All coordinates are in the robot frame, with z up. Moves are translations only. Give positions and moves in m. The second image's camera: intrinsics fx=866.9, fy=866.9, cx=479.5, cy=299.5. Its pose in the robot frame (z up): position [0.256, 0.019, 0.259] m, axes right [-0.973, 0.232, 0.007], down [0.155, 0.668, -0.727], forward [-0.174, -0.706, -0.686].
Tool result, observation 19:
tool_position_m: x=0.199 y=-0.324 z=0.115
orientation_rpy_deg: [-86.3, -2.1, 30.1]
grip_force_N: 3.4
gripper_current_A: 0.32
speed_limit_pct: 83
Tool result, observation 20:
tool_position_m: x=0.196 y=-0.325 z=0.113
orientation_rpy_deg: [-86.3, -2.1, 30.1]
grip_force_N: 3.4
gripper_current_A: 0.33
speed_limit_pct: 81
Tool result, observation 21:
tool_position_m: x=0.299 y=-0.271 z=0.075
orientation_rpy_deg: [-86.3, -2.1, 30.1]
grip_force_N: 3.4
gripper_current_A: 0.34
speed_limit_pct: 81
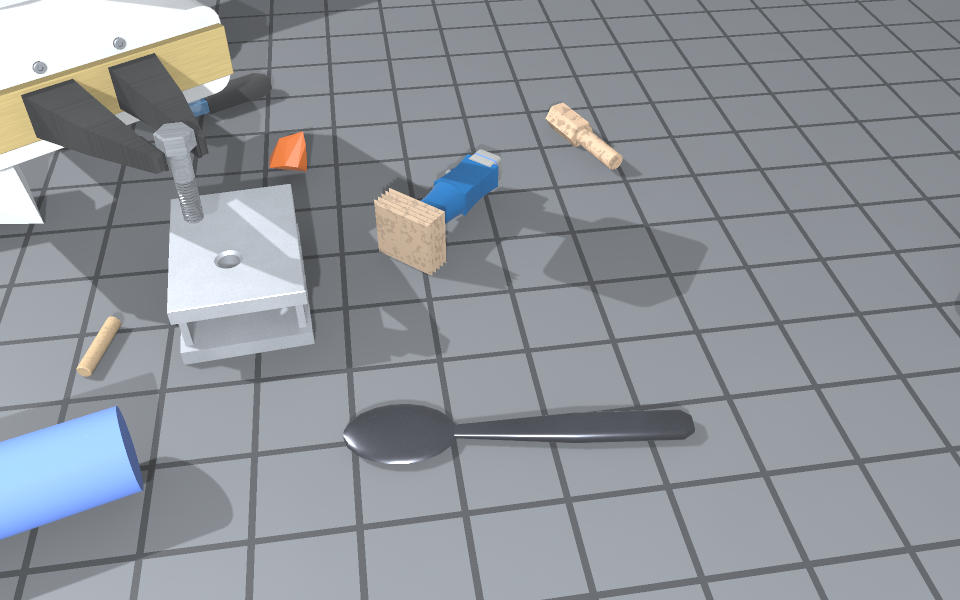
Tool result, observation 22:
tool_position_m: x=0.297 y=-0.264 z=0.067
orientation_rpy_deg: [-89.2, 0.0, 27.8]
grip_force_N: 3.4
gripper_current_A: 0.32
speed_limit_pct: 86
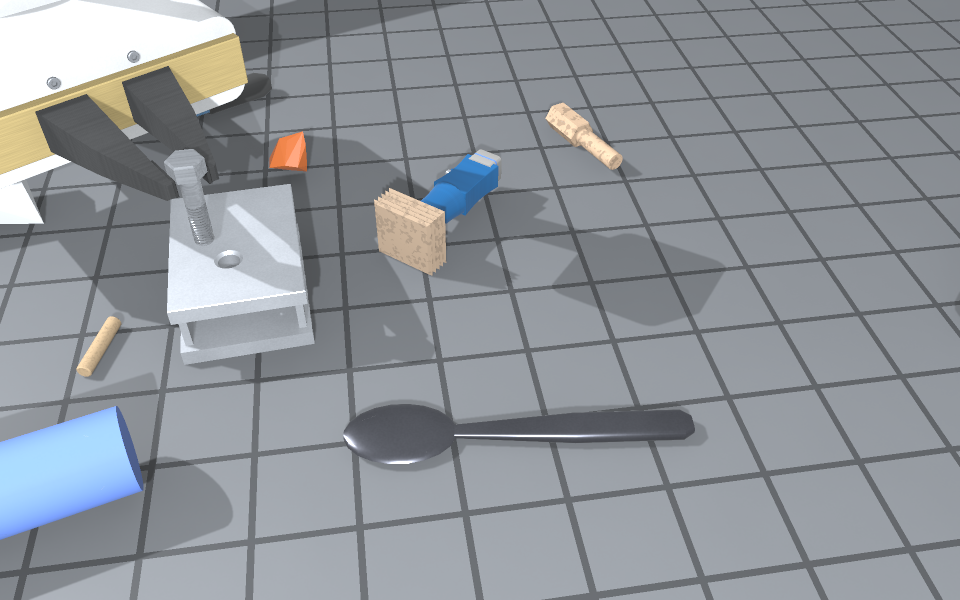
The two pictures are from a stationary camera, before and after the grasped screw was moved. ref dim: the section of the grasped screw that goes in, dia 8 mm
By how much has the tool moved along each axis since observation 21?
x=-0.002 y=0.007 z=-0.008
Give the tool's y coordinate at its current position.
-0.264
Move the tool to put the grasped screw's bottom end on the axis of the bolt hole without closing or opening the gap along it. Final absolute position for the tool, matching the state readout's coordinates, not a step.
x=0.289 y=-0.259 z=0.067
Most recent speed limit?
86%
